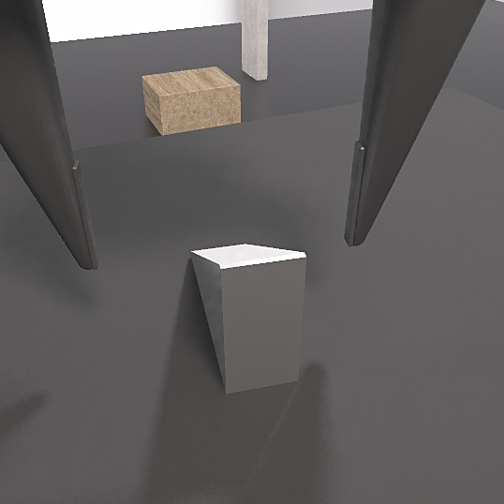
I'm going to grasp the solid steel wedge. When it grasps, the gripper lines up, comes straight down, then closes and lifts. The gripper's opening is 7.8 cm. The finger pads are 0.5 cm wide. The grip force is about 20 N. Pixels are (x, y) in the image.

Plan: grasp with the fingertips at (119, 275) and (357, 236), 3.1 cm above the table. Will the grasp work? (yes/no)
yes
